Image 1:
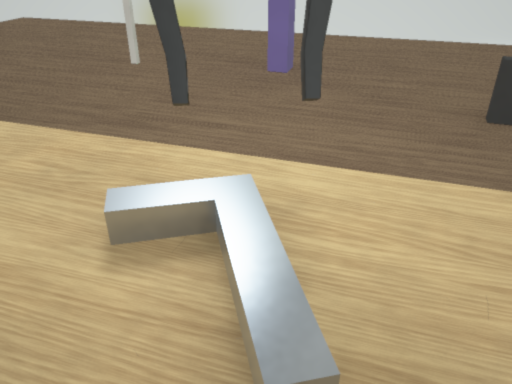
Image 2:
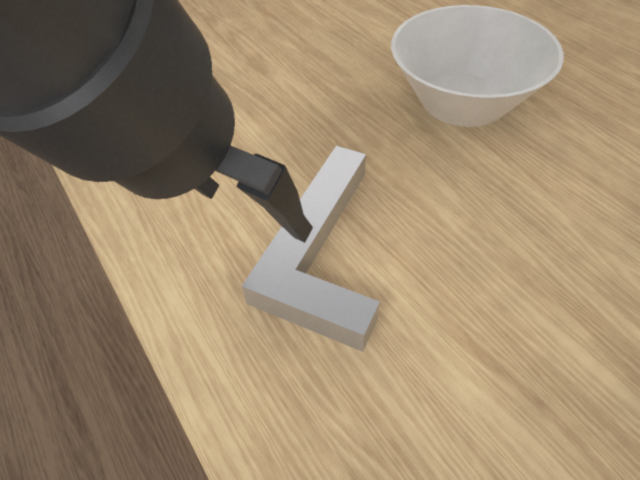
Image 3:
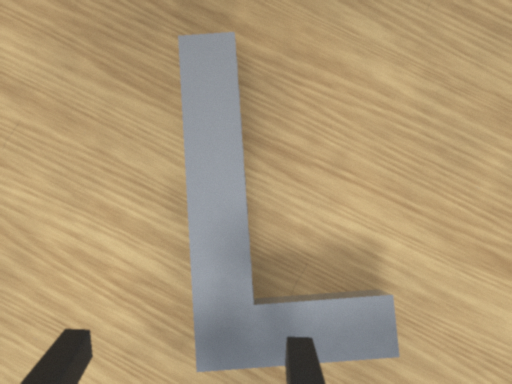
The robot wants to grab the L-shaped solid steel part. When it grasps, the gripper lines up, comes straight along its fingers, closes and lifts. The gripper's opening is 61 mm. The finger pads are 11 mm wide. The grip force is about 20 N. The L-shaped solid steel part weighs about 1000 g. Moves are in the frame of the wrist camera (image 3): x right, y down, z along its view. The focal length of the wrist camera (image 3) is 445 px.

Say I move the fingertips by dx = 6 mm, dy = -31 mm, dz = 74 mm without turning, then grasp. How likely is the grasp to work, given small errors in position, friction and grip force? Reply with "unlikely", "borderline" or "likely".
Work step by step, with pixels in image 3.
Open fingertips: [160, 225] and [287, 230]
Their height above the table: 8 mm
Way in: clear.
The fingers overlap it by 18 mm from their tips.
Width at the pads: 28 mm
Once gripped, the pads press on it about 5° from head-on.
Weight: about 1000 g
Center of mass: [247, 233]
The pads can hold that.
Answer: likely

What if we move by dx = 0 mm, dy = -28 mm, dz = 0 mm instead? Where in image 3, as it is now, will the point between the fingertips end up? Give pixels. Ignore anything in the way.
[188, 258]

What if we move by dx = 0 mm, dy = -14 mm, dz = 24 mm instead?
[198, 285]
